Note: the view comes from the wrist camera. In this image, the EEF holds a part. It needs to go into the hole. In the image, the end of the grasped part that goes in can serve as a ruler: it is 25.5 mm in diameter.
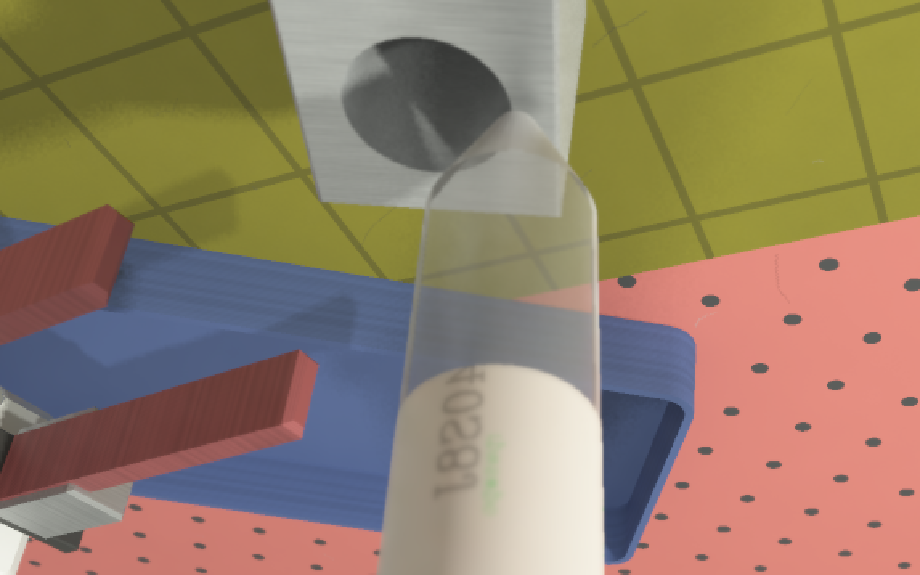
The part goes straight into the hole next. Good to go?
No. Tilt the part's tail end 3 degrees left and 7 degrees farther from the camera, pivoting on its tip. Move the part 14.6 mm left and 3.3 mm farther from the camera. Then push it straight in.
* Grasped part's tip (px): (516, 127)
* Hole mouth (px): (426, 108)
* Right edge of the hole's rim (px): (510, 128)
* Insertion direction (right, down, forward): [0.09, -0.83, 0.56]
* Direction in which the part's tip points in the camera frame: [0.00, -0.77, 0.64]
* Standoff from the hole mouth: 3.2 mm
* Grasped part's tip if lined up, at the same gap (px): (423, 122)
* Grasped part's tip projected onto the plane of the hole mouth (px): (518, 114)
